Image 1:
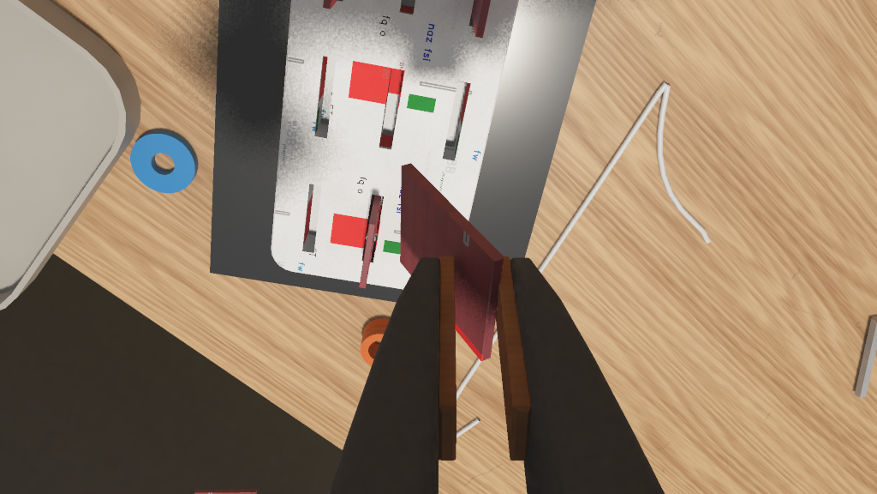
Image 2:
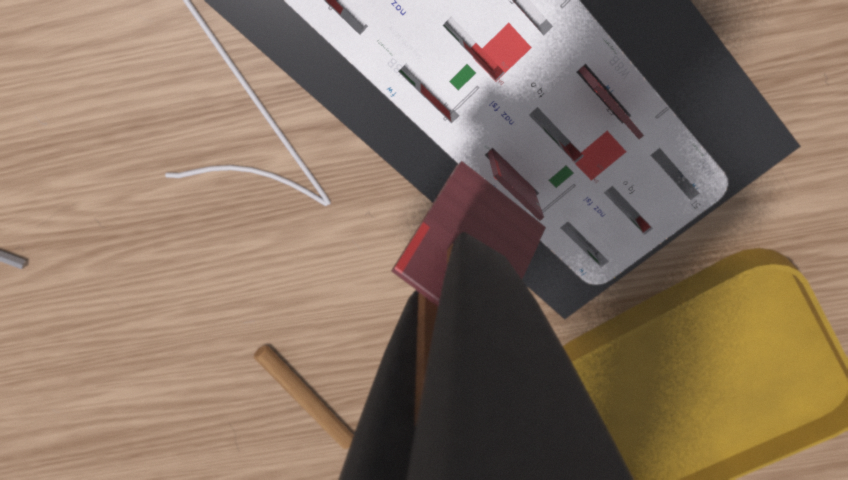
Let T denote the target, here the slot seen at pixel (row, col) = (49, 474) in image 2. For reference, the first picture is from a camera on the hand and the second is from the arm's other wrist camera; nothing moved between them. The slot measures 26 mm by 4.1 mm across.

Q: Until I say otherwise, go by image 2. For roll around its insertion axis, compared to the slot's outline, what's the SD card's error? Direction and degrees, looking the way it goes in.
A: Counterclockwise 11°
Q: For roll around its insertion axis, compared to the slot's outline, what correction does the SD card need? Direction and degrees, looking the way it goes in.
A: Clockwise 11°
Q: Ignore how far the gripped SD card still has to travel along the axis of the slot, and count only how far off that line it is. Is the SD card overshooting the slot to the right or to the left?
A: left
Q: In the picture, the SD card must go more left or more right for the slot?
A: More right
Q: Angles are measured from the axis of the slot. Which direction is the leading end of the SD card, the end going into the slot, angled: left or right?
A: right
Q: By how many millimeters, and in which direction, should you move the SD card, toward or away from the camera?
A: 10 mm toward the camera
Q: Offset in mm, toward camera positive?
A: -10 mm
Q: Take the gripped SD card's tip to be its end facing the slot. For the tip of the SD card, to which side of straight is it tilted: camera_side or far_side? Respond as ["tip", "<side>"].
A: ["tip", "camera_side"]
